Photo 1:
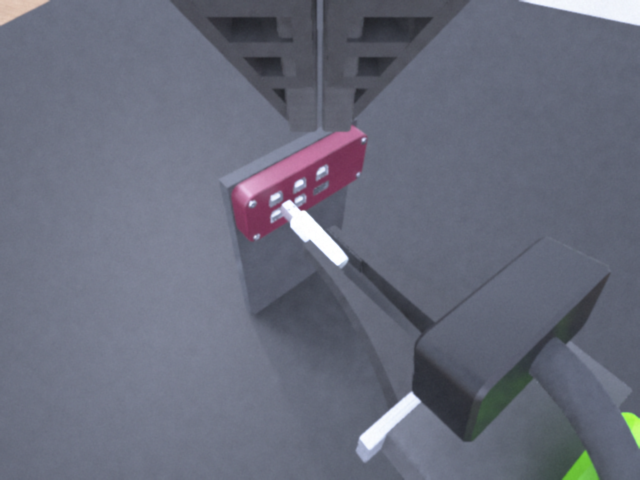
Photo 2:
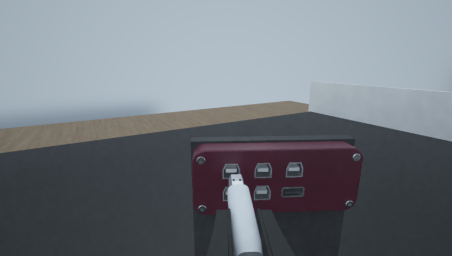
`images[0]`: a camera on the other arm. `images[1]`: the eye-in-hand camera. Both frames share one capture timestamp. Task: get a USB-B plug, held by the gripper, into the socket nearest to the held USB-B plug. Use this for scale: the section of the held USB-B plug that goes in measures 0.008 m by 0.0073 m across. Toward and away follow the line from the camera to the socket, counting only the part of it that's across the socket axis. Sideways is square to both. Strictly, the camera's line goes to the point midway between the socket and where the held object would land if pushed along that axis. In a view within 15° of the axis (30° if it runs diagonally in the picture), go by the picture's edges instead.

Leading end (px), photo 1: [285, 205]
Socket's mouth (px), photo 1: [276, 198]
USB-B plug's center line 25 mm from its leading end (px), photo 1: [311, 233]
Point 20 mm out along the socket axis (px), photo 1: [296, 217]
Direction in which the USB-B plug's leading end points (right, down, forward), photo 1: [-0.65, -0.69, 0.31]
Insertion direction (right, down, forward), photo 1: [-0.66, -0.62, 0.43]
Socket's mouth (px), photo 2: [231, 171]
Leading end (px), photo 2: [235, 179]
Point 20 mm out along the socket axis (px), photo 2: [234, 188]
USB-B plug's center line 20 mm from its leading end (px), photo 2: [239, 203]
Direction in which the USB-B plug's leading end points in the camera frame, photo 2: [-0.06, -0.39, 0.92]
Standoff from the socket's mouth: 6.7 mm
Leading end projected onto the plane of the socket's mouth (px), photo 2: [234, 174]
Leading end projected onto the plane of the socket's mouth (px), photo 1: [278, 199]
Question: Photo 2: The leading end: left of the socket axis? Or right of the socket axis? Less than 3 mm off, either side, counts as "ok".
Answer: ok
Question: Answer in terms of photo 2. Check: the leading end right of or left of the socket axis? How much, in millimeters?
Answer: 1.5 mm right
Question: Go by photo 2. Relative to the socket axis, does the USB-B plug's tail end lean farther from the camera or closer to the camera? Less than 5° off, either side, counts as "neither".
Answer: Farther
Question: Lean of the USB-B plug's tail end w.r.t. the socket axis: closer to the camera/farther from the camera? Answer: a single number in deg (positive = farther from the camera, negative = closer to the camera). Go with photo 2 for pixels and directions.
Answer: 8
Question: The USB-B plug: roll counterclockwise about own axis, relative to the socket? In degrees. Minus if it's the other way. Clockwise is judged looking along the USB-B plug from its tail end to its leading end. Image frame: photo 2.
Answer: 0
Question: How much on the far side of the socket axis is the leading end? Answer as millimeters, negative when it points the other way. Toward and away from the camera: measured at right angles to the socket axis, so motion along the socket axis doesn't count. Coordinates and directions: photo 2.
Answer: 2.2
